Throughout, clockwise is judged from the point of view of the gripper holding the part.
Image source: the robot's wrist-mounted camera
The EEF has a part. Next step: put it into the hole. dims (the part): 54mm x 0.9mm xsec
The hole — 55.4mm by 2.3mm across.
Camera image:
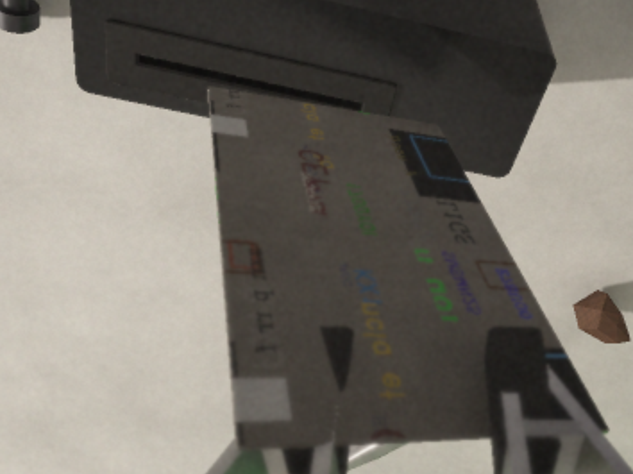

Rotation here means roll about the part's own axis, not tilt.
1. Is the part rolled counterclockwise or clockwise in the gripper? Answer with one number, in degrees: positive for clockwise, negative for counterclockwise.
+20
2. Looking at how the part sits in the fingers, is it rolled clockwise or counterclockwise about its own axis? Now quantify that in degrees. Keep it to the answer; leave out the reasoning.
clockwise, 20°
